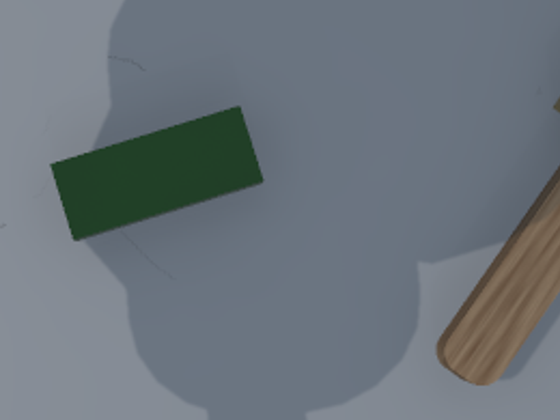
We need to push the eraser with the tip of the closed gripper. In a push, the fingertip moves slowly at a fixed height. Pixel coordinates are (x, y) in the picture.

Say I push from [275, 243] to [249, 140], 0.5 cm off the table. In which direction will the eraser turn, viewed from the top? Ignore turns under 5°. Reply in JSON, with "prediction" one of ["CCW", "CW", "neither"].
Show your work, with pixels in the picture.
In the picture, it goes mostly up.
The center of mass is at [157, 174].
The push's line passes right of the center of mass.
Pushing up, right of the center of mass, turns it counterclockwise.
Answer: {"prediction": "CCW"}
